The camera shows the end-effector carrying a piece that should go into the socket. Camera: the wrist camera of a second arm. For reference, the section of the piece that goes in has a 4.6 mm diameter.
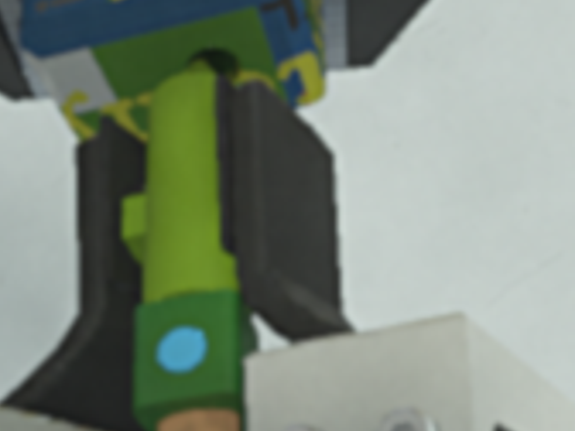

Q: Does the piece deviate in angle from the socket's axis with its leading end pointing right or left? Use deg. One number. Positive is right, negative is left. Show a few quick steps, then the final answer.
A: Leading end at [198, 70]
30 mm back along its center line: [198, 325]
If it were straight, that would be at [198, 325]
The difference has a component of 0.0 px left
At about 11.47 px/mm, that's 0.0 / 11.47 = 0.0 mm
Its rear end leans asin(0.0 / 30) = 0° that way
Answer: 0
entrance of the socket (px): [213, 69]
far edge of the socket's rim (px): [213, 90]
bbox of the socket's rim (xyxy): [187, 48, 240, 90]
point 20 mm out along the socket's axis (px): [215, 232]

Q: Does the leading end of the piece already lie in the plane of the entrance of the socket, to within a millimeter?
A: yes
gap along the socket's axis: 0.1 mm
